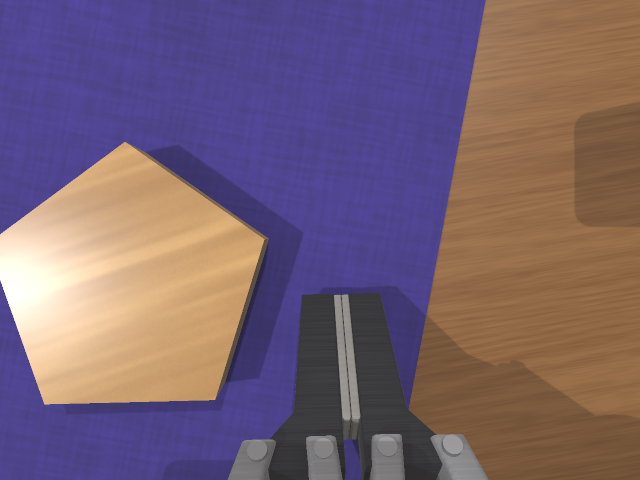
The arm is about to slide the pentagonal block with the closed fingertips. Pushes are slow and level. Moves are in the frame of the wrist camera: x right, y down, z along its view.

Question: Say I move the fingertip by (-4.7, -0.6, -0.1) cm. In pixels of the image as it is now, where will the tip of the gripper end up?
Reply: (192, 289)

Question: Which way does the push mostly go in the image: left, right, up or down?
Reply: left

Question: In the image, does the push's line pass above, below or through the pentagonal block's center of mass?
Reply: Through it

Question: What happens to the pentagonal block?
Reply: It slides along with almost no turn.
